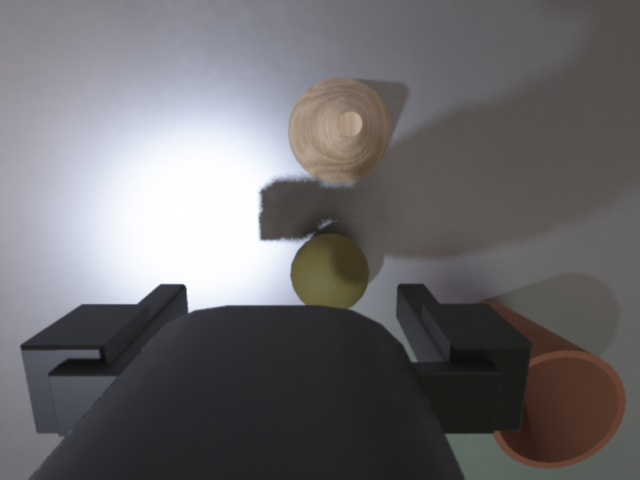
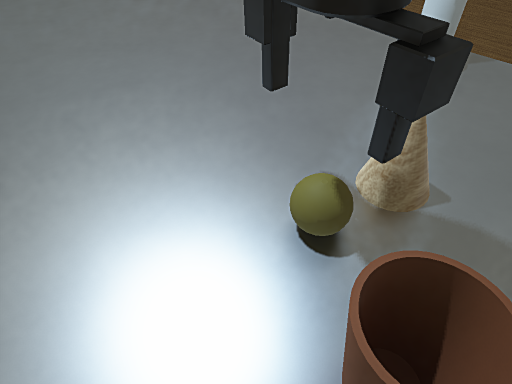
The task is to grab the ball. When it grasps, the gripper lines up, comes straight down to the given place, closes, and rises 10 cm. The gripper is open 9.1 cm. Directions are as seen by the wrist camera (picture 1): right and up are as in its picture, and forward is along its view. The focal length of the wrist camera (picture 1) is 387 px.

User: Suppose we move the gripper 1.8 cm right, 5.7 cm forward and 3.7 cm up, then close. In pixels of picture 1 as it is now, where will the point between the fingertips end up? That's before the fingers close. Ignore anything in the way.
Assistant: (329, 222)

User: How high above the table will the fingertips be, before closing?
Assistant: 2.6 cm

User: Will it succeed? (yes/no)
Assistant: no
